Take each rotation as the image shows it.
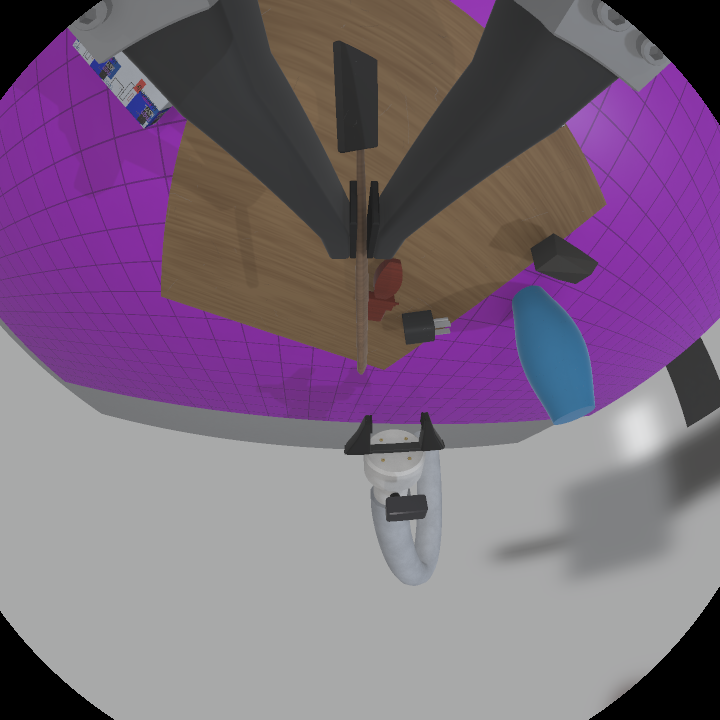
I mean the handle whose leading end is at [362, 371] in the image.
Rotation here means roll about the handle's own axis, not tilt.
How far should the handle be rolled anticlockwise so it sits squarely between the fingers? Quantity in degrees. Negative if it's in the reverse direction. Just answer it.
25
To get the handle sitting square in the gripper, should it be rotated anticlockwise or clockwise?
anticlockwise
